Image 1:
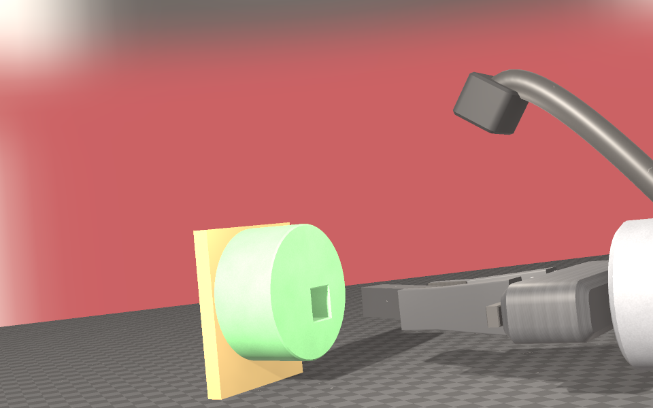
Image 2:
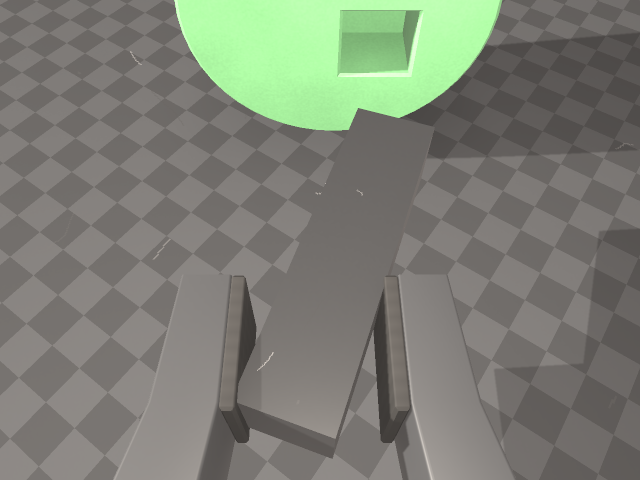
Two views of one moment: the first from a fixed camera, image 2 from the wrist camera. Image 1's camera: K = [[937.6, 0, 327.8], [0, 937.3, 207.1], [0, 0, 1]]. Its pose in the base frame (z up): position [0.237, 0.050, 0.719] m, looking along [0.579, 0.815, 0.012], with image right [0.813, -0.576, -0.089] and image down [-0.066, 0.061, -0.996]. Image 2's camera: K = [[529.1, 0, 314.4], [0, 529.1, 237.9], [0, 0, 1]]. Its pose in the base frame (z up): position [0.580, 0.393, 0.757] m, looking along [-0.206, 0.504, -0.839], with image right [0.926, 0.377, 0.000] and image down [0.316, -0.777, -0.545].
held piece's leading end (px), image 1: (373, 300)
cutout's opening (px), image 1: (321, 303)
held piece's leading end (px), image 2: (391, 144)
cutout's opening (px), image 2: (377, 45)
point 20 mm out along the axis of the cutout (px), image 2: (383, 99)
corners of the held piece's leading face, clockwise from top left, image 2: (358, 107), (434, 127), (421, 177), (353, 159)
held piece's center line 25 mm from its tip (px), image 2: (358, 234)
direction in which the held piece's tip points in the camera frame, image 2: [0.33, -0.80, 0.50]
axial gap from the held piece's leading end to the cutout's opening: 35.3 mm
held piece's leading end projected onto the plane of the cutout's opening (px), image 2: (380, 42)
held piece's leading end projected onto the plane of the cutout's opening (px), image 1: (321, 301)
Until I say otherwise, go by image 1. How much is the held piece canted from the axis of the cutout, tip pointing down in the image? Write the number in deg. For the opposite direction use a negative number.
-3
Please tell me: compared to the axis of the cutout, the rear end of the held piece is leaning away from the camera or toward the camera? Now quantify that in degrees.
toward, 19°
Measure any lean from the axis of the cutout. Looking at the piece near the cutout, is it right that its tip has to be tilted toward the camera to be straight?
Yes
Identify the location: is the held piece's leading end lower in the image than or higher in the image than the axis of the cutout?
higher
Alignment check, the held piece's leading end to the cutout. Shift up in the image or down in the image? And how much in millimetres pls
down, 0.9 mm
